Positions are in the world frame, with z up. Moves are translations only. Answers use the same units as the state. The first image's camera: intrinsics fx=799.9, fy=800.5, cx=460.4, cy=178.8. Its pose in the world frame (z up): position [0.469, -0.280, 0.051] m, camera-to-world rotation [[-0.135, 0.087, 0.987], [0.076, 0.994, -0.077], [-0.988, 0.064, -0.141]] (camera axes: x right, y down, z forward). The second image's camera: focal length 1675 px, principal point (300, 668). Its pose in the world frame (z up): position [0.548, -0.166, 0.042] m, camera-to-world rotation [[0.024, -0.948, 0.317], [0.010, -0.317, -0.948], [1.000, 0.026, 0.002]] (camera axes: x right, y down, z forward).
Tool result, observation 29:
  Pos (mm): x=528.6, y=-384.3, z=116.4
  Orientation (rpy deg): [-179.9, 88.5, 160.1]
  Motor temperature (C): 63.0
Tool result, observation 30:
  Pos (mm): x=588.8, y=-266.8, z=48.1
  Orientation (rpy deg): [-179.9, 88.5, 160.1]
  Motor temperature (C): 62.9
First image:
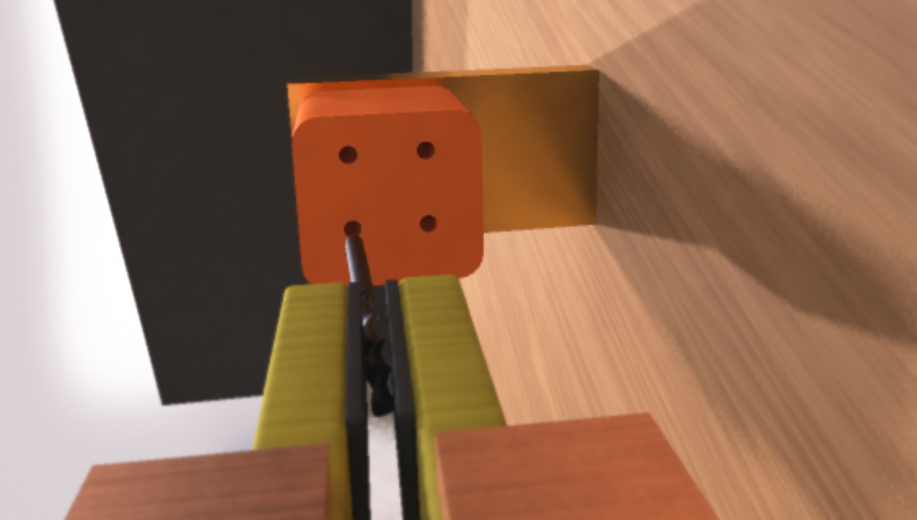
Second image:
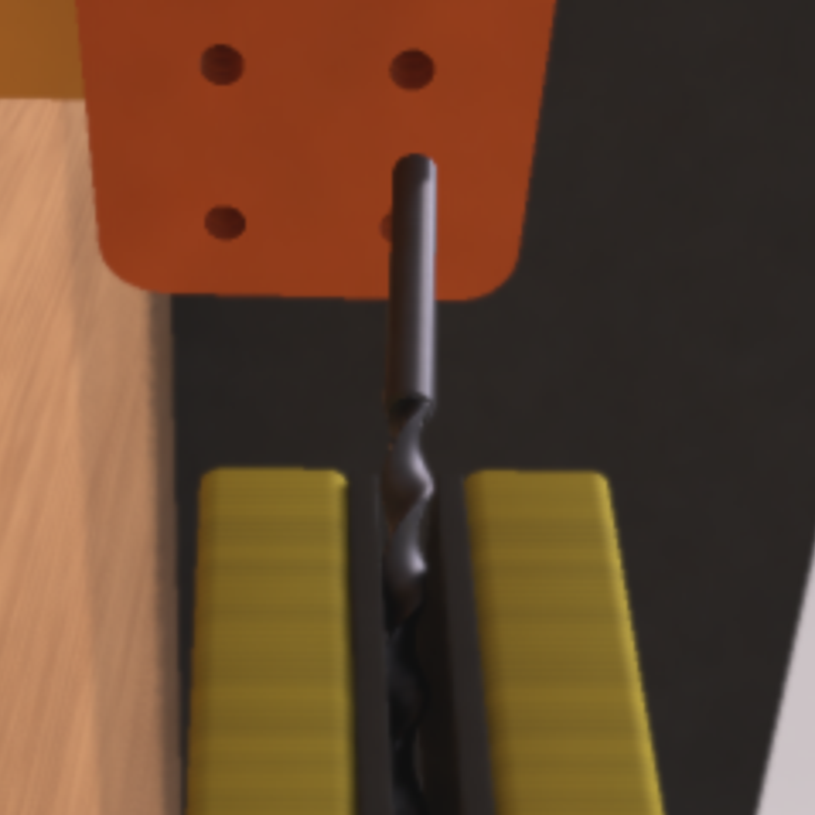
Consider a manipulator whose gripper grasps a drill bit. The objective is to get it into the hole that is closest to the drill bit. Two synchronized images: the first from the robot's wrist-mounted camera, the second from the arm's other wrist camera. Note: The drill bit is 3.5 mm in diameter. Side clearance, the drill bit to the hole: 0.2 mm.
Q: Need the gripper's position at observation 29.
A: x=528.6, y=-384.3, z=116.4
